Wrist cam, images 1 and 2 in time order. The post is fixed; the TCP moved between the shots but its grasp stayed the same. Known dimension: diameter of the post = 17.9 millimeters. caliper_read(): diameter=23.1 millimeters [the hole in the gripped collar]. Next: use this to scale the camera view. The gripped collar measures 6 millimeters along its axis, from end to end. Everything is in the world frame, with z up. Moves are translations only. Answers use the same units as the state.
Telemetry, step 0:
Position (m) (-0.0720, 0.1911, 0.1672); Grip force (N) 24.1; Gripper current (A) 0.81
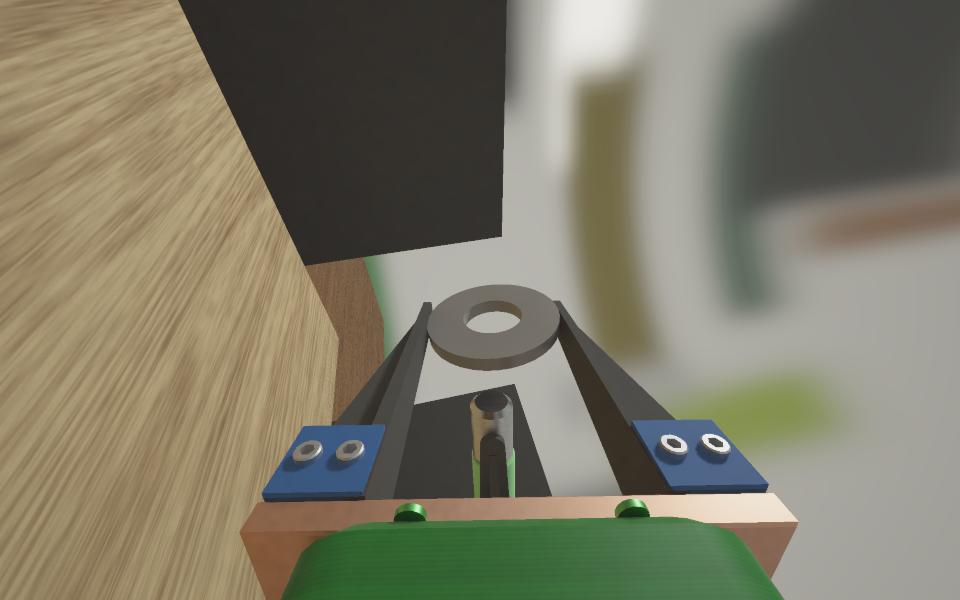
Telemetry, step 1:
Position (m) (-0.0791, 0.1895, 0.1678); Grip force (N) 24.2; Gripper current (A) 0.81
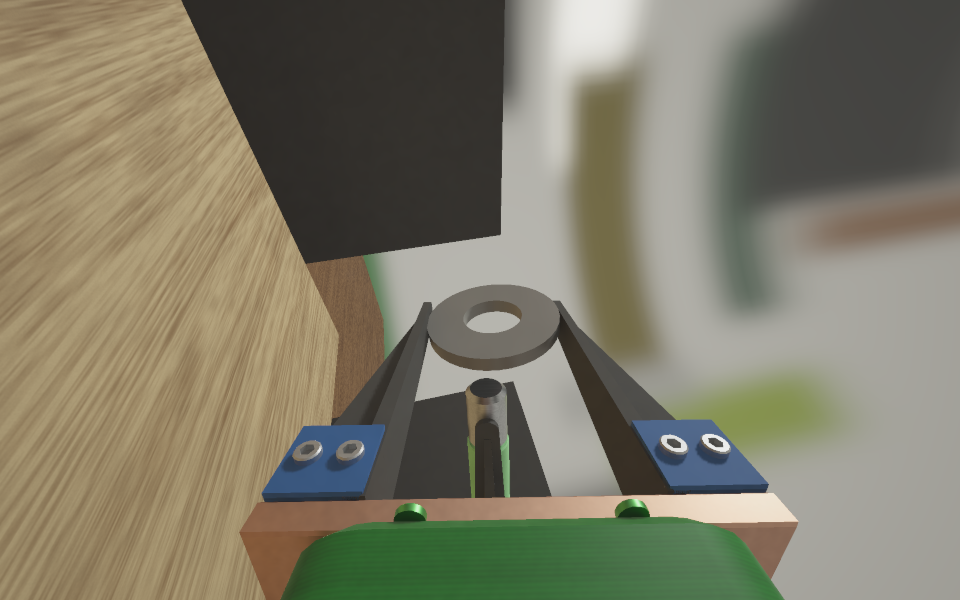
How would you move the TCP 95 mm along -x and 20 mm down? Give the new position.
(-0.1741, 0.1895, 0.1478)

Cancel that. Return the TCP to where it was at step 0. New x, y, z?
(-0.0720, 0.1911, 0.1672)
